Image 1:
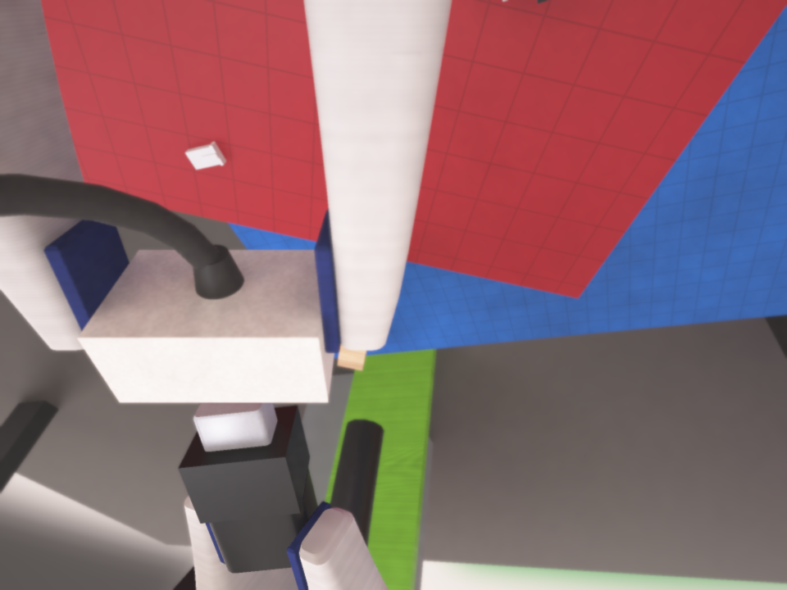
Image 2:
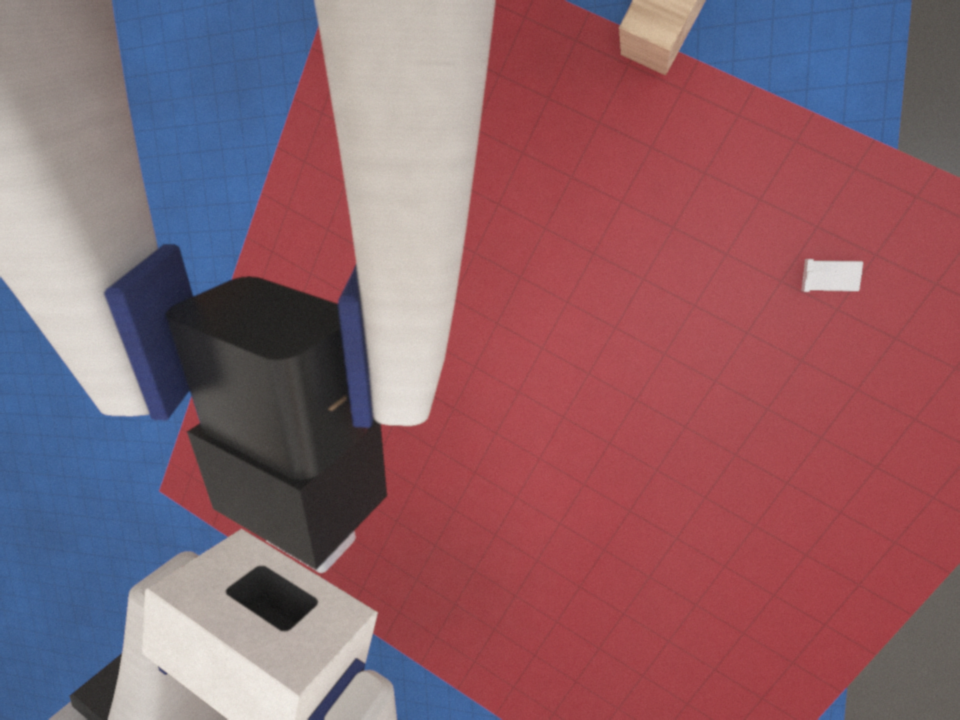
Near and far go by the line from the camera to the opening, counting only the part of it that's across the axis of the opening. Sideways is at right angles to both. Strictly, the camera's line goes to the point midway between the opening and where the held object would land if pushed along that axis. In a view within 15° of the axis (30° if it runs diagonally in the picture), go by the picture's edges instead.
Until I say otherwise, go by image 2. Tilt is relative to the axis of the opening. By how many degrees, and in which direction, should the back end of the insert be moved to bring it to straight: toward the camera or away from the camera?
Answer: 10°, away from the camera
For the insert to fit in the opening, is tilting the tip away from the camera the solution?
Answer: No
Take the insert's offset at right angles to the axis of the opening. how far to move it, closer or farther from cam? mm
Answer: farther, 3 mm
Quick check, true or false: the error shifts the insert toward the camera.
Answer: True
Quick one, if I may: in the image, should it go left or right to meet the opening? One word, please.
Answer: left
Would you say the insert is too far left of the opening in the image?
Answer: No
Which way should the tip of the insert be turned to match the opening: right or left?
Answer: Left
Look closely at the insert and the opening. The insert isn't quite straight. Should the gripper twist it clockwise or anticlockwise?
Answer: anticlockwise
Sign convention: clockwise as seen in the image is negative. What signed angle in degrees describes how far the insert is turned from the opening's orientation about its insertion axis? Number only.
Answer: -3
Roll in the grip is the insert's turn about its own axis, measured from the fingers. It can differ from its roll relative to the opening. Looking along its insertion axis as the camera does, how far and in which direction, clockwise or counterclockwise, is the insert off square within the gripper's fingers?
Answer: It's 29° clockwise off square in the fingers.
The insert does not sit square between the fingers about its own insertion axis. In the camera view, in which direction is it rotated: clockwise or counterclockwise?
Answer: Clockwise
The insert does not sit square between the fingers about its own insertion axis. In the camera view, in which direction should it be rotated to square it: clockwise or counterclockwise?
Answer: Counterclockwise
